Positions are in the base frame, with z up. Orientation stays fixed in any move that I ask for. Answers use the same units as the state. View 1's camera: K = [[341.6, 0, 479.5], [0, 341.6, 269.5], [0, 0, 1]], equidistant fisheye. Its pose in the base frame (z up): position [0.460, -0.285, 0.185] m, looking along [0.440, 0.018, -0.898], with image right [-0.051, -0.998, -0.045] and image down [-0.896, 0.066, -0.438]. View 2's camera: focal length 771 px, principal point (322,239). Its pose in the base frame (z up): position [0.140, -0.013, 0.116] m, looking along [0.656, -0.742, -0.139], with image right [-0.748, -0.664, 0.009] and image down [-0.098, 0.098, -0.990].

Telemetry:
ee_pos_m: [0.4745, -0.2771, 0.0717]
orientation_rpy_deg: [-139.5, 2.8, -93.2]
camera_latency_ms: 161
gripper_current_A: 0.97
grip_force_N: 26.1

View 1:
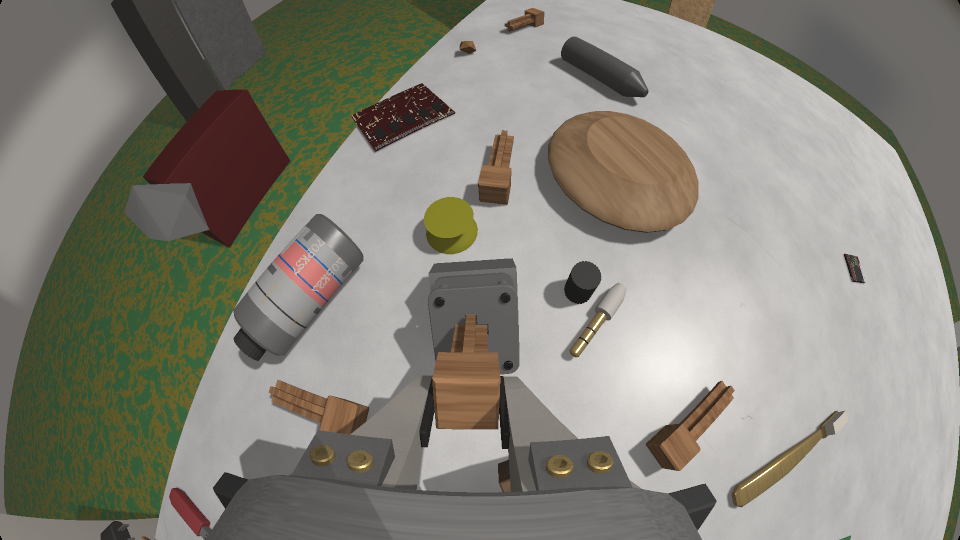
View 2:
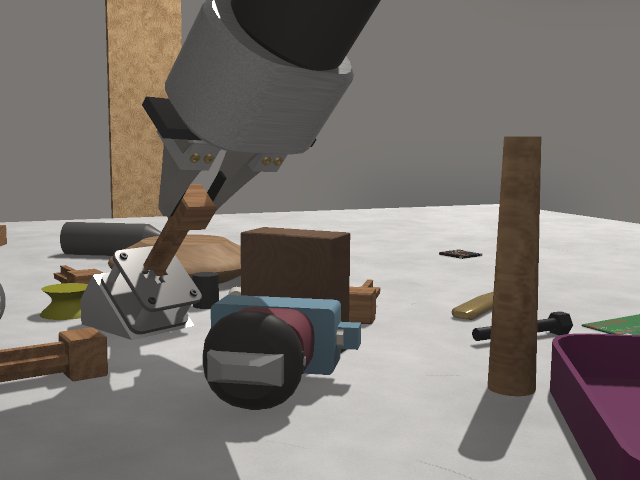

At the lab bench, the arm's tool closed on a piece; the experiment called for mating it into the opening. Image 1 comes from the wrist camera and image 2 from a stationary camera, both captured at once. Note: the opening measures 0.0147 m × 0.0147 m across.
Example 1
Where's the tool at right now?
[0.4745, -0.2771, 0.0717]
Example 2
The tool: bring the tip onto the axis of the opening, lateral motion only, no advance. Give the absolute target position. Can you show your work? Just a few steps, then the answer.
Now at [0.4745, -0.2771, 0.0717]
Move by [-0.0017, 0.0000, -0.0015]
x: 0.4745 - 0.0017 = 0.4728
y: -0.2771 + 0.0000 = -0.2771
z: 0.0717 - 0.0015 = 0.0702
Answer: [0.4728, -0.2771, 0.0702]
